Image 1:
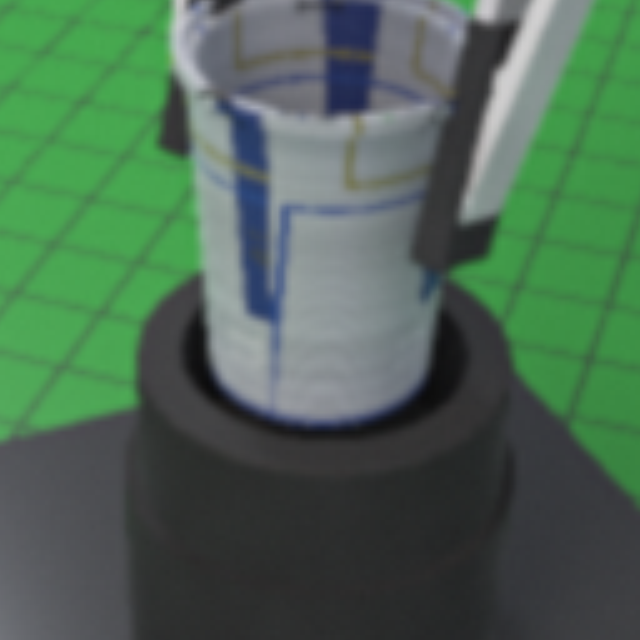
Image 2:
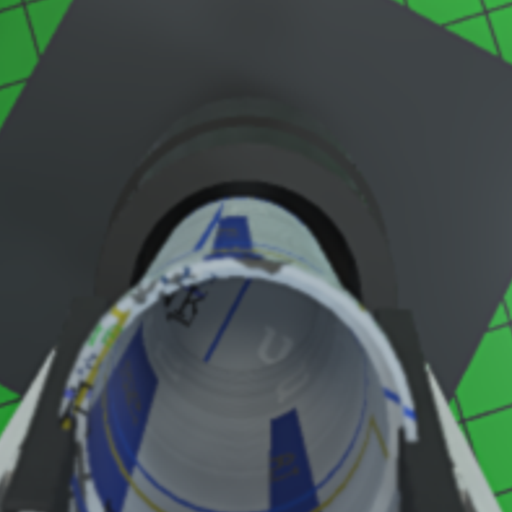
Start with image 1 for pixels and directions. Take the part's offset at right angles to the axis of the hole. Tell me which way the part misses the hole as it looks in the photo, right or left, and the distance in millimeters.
Left, 0.7 millimeters
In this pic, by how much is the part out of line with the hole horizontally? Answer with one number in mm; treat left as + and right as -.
+0.7 mm
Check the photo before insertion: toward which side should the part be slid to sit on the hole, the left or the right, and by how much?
The right, 0.7 mm
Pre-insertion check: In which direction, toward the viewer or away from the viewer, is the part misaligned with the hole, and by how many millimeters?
Toward the viewer, 2.3 mm
